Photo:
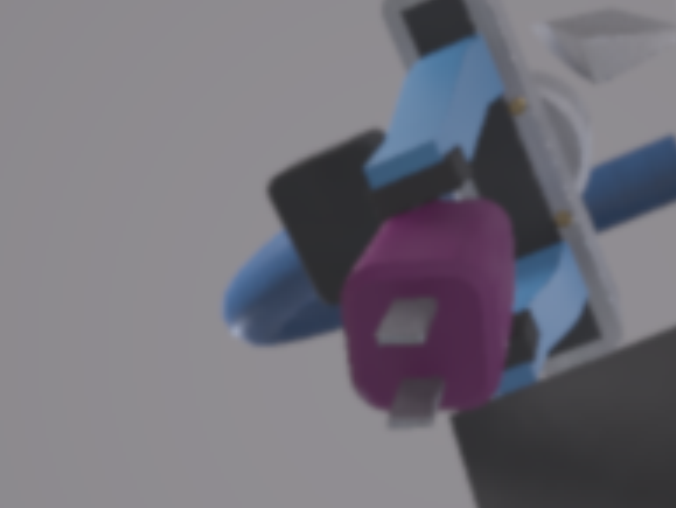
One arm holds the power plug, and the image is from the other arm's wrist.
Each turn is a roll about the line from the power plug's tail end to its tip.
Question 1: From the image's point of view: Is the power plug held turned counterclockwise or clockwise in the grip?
clockwise
